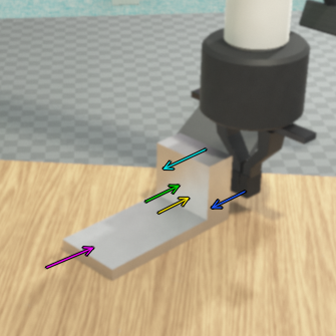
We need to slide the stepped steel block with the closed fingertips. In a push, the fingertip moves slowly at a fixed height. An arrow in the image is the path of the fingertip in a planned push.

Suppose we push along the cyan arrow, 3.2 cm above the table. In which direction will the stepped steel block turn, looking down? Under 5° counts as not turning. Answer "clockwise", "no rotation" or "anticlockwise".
anticlockwise

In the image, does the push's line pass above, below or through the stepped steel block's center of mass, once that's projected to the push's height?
Above it

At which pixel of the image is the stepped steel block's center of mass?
[170, 202]

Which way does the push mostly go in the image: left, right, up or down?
left

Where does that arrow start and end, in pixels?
From [205, 149] to [164, 168]
